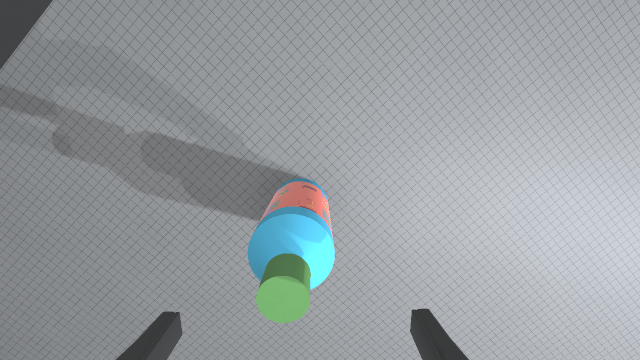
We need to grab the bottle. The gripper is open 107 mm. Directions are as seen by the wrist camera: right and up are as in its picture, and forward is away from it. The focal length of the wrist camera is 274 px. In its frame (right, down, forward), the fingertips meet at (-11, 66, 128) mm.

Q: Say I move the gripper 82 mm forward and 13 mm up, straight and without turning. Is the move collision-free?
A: Yes.
